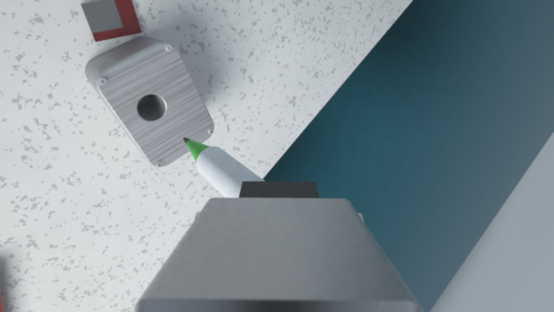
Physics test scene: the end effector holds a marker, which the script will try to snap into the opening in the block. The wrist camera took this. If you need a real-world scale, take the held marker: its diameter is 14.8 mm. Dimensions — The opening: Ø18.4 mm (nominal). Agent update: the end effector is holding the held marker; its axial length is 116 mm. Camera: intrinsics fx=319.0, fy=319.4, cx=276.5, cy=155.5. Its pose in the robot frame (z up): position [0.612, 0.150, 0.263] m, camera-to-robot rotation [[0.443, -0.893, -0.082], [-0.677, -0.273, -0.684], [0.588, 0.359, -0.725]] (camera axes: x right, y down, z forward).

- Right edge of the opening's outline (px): (165, 105)
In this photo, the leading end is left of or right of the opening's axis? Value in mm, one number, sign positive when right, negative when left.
-0.8
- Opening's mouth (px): (152, 108)
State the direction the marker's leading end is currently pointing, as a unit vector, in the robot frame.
[0.00, 0.00, -1.00]
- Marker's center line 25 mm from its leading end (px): (203, 154)
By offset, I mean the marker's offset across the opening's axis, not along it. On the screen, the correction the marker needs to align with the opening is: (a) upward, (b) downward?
(a) upward
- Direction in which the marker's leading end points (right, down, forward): [-0.59, -0.36, 0.73]
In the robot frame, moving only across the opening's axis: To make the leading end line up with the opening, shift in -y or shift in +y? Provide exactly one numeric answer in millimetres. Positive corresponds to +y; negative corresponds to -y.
0.1
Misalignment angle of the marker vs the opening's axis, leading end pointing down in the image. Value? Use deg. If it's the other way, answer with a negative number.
0
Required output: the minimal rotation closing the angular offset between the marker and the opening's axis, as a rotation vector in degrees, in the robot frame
[0, 0, 0]
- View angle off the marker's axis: 29°
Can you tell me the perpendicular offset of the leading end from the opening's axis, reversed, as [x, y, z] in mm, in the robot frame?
[1.7, 0.1, 0.0]
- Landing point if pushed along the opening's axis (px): (151, 110)
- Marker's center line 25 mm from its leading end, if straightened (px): (203, 155)
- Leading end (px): (184, 138)
